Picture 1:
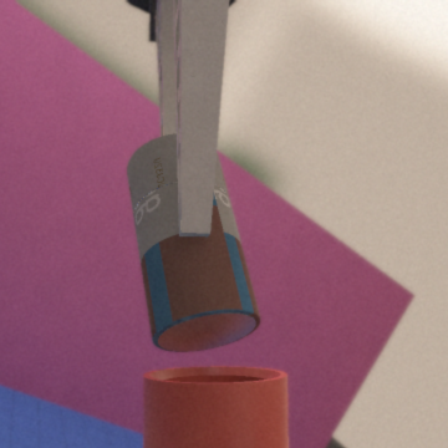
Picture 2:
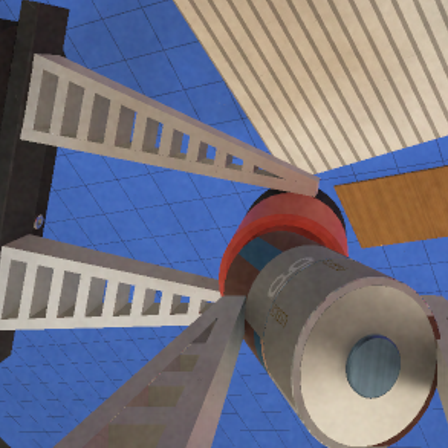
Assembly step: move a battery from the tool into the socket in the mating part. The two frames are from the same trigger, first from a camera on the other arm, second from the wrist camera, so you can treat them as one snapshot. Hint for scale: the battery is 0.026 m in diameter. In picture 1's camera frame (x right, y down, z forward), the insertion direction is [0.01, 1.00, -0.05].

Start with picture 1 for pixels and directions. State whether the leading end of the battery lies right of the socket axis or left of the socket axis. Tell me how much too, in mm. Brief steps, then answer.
Leading end at (207, 334), socket at (215, 373)
Gap along the axis ≈ 9.4 mm
Pushed straight in, it lands at (207, 374)
Its miss has a component of 7.4 px left
Scale that way ≈ 4.25 px/mm
Offset = 7.4 / 4.25 = 1.7 mm
Final answer: Left, 1.7 mm
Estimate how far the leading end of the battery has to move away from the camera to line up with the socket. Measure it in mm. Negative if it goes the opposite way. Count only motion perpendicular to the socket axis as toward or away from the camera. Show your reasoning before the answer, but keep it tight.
Picture 1: leading end at (207, 334), socket at (215, 373)
Picture 2: leading end at (277, 286), socket at (284, 279)
Let g be the gap along the axis, d the offset away from picture 1's camera, and s the offset to the right in picture 1
s ≈ -1.7 mm
In picture 1 it looks 9.2 mm out along the axis: 0.99 g + 0.12 d = 9.2
In picture 2 it looks -1.3 mm across the axis (right is positive): 1.0 d + 0.05 s = -1.3
Solving: g = 9.4 mm, d = -1.2 mm
Final answer: 1.2
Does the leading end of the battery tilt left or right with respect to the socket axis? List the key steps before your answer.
Leading end at (207, 334)
50 mm back along its center line: (173, 167)
If it were straight, that would be at (206, 125)
The difference has a component of 36.0 px left
At about 3.85 px/mm, that's 36.0 / 3.85 = 9.4 mm
Its tail end leans asin(9.4 / 50) = 11° that way, so its leading end points right
Final answer: Right
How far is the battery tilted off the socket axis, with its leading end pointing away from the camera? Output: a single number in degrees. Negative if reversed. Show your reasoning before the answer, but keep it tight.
If it were straight, the battery would be seen about 88° from end-on
It's seen about 109° from end-on
Its tail end leans 109 - 88 = 21° away from the camera, so its leading end points towards the camera
Final answer: -21
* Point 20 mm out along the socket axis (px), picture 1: (214, 289)
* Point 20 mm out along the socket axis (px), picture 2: (276, 314)
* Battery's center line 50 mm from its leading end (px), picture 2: (371, 364)
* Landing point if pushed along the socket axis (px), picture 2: (281, 271)
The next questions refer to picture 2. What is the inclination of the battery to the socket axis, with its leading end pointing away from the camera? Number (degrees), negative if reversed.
13
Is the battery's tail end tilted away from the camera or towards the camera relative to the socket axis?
Towards
